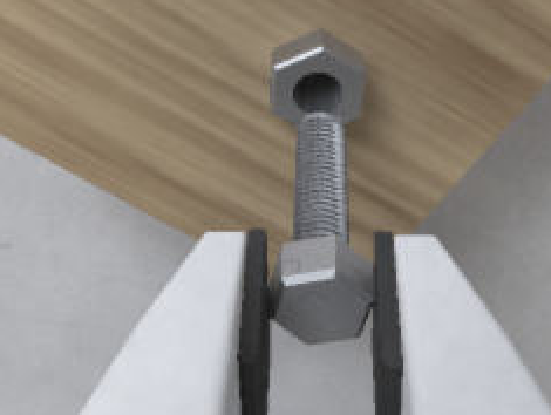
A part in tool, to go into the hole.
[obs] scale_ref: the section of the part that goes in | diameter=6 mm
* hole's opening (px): [318, 93]
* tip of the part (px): [321, 131]
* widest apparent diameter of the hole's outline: 50 px
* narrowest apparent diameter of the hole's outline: 43 px
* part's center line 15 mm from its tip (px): [321, 218]
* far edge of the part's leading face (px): [323, 150]
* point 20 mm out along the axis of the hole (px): [327, 191]
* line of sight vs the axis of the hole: 32 deg
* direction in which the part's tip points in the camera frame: [0.08, -0.46, 0.88]
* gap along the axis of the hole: 8.2 mm
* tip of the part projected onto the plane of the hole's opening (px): [317, 94]
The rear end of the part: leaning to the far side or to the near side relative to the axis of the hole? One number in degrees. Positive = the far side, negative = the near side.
4
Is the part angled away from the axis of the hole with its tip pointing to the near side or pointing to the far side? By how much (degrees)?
4 deg to the near side
